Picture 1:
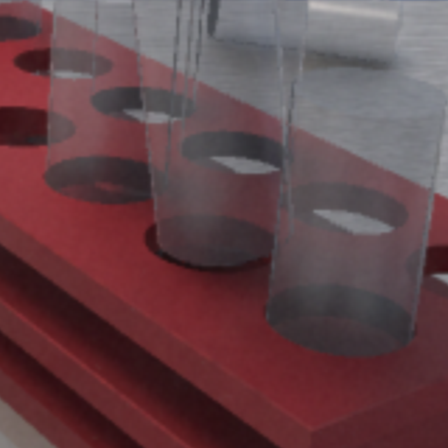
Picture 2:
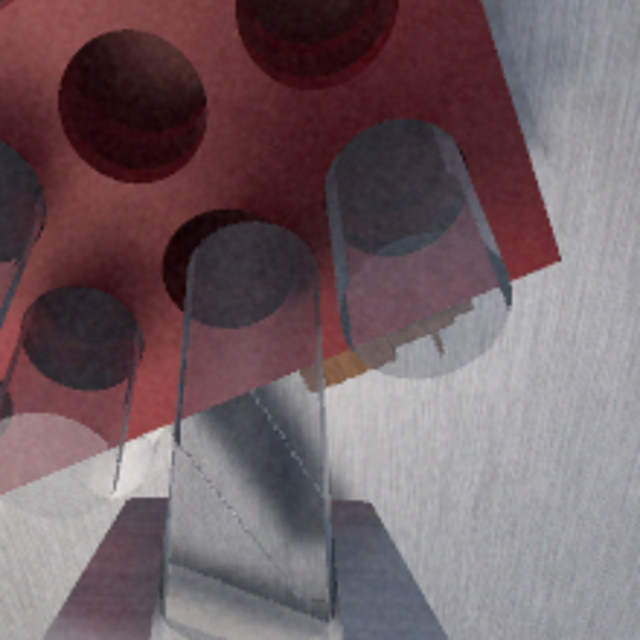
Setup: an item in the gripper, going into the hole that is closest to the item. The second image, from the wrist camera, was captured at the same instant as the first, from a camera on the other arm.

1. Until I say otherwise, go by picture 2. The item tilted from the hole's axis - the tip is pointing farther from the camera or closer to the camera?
closer

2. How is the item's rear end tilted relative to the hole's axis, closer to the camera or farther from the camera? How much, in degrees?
farther, 10°

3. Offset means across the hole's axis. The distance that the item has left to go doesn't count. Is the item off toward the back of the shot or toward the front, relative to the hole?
Toward the front

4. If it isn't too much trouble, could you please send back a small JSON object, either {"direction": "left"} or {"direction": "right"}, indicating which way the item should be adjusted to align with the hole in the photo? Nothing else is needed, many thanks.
{"direction": "left"}

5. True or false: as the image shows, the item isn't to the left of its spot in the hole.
True
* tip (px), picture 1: (226, 237)
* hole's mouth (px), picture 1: (212, 242)
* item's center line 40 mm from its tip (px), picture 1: (206, 24)
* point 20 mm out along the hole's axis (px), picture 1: (221, 139)
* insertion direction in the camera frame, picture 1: [-0.08, 0.93, 0.35]
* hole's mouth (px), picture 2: (227, 271)
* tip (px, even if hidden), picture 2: (252, 273)
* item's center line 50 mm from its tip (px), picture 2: (248, 485)
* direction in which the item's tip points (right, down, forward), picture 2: [0.04, -0.80, 0.60]
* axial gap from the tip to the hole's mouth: 3 mm
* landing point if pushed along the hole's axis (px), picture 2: (252, 265)
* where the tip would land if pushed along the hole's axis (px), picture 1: (224, 253)

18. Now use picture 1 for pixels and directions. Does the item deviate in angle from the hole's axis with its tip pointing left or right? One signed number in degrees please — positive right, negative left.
10

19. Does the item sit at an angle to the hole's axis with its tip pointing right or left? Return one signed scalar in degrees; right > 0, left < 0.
10
